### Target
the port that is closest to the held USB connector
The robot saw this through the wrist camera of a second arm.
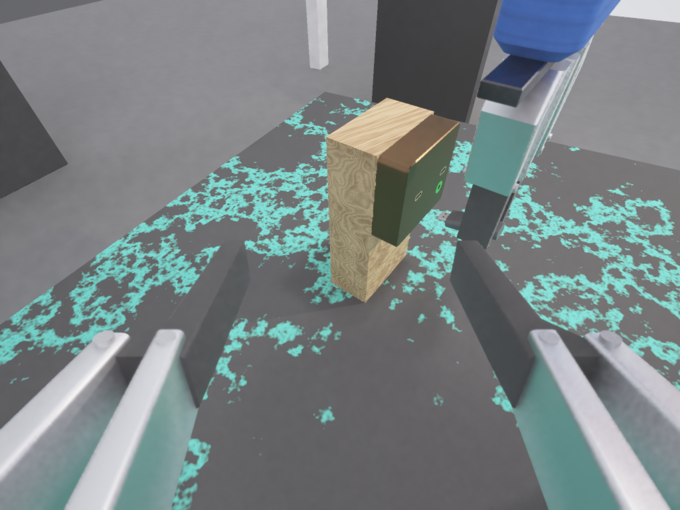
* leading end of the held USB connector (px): (439, 215)
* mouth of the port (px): (418, 196)
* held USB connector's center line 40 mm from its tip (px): (499, 231)
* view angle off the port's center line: 73 degrees
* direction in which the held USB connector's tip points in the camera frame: [-0.78, -0.31, 0.55]
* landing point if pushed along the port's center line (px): (415, 205)
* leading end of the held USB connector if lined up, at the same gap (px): (443, 206)
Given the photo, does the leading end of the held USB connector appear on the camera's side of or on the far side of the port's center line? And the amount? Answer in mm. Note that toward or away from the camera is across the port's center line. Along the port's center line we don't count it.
Can't tell exactly from this view: probably between 2.0 mm to the far side and 12.0 mm to the far side. A closer look or another angle would help.
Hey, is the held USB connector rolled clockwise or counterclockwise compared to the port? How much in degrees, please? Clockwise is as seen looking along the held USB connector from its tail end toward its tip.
Hard to tell from this view: somewhere between 6 degrees clockwise and 32 degrees counterclockwise. A closer look or another angle would help.
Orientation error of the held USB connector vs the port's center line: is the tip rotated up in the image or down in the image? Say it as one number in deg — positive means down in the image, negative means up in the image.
8
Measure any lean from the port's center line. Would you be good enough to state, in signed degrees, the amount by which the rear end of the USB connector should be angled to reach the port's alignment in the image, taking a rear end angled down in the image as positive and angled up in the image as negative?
+8°
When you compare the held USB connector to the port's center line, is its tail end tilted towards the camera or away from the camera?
towards
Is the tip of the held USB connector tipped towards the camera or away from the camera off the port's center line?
away
